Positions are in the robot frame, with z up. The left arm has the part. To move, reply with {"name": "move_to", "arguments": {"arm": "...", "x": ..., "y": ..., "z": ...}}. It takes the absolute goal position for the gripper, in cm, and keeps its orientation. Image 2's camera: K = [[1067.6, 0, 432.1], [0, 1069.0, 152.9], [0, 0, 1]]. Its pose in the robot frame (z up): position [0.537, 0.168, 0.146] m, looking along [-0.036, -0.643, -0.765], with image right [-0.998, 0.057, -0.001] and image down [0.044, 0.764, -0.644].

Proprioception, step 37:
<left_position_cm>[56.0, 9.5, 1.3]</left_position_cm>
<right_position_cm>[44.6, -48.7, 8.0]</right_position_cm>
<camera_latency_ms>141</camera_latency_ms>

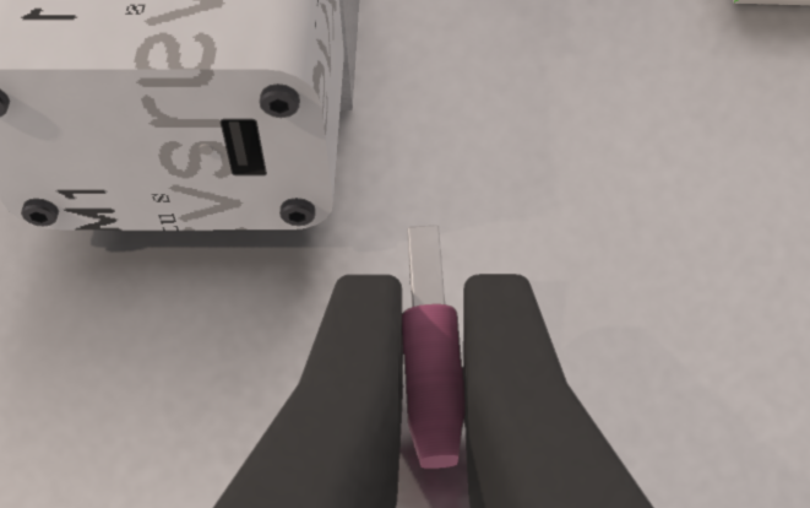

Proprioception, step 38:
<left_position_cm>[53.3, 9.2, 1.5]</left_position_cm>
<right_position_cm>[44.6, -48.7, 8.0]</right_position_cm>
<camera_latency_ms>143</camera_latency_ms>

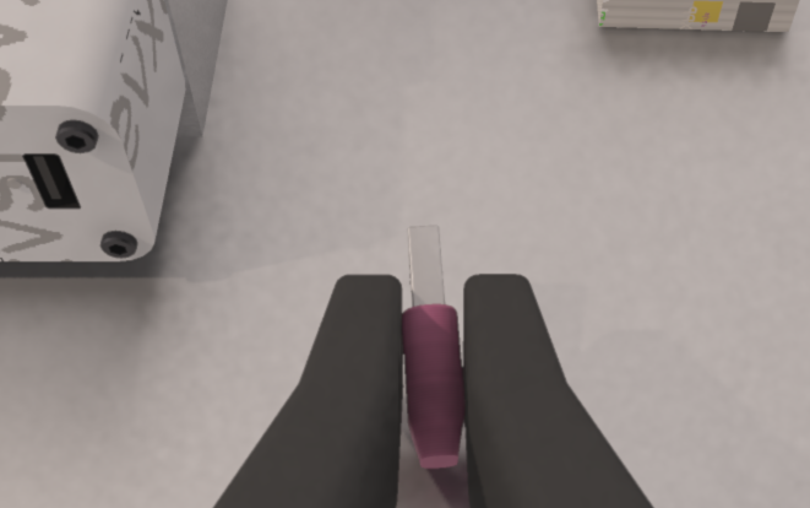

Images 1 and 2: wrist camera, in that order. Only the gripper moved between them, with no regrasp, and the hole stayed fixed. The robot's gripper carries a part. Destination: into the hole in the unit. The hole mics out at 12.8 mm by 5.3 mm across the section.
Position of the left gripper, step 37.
[56.0, 9.5, 1.3]
